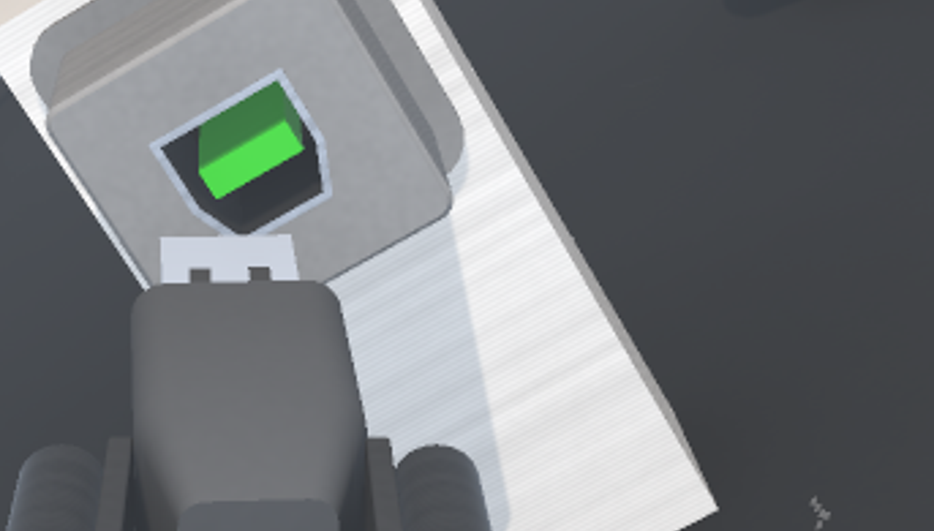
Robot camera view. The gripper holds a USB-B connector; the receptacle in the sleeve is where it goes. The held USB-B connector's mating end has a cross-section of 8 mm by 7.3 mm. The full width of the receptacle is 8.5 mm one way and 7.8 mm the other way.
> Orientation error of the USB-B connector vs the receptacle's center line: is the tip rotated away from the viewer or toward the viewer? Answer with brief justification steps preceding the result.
If it were straight, the USB-B connector would be seen about 22° from end-on
It's seen about 26° from end-on
Its back end leans 26 - 22 = 4° away from the viewer, so its tip points toward the viewer
Answer: toward

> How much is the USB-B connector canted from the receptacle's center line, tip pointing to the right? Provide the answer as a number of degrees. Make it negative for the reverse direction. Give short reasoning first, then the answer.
Tip at [225, 287]
20 mm back along its center line: [243, 451]
If it were straight, that would be at [225, 426]
The difference has a component of 17.4 px to the right
At about 18.7 px/mm, that's 17.4 / 18.7 = 0.9 mm
Its back end leans asin(0.9 / 20) = 3° that way, so its tip points to the left
Answer: -3

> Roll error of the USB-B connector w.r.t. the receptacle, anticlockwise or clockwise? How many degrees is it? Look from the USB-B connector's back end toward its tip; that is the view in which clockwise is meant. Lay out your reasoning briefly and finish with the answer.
Across its tip, its midline runs from [160, 289] to [289, 286]
Matched to the receptacle, that would run from [170, 318] to [280, 256]
So it's rolled about 31° clockwise
Answer: 31 deg clockwise

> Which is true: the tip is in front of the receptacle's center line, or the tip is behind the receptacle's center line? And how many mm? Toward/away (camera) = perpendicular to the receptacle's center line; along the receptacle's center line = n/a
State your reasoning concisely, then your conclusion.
Tip at [225, 287], receptacle at [251, 164]
Gap along the axis ≈ 4.2 mm
Pushed straight in, it lands at [225, 263]
Its miss has a component of 98.5 px away from the viewer
Scale that way ≈ 14.91 px/mm
Offset = 98.5 / 14.91 = 6.6 mm
Answer: 6.6 mm behind
